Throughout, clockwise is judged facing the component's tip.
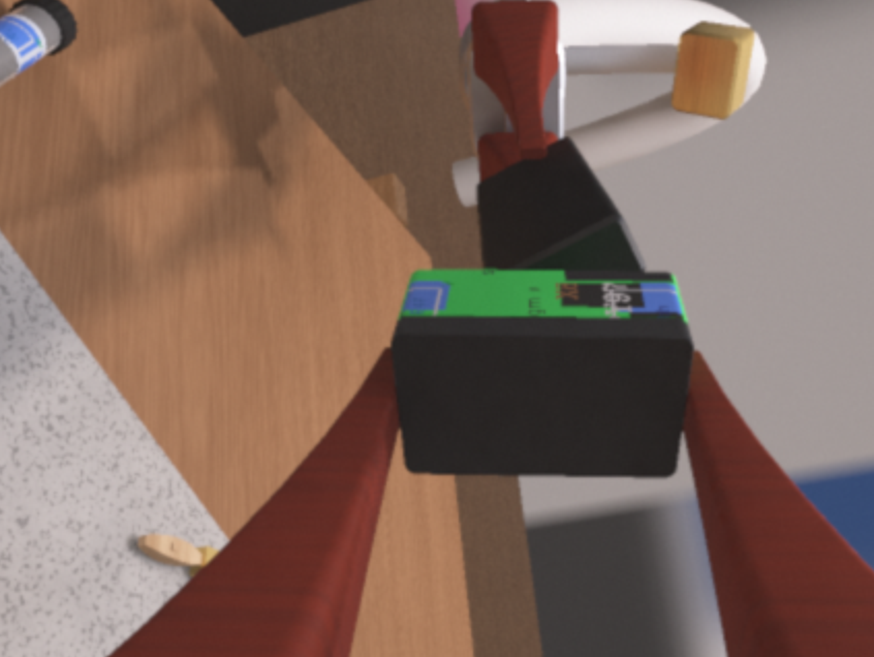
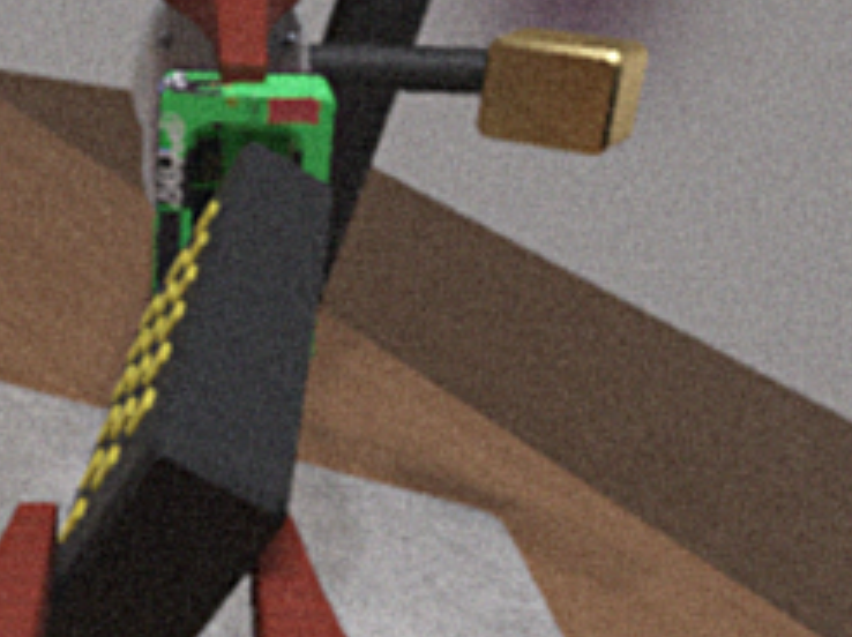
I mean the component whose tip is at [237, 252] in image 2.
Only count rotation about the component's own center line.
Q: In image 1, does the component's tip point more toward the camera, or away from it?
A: Toward
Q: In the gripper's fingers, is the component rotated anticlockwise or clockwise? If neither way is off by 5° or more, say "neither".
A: Anticlockwise
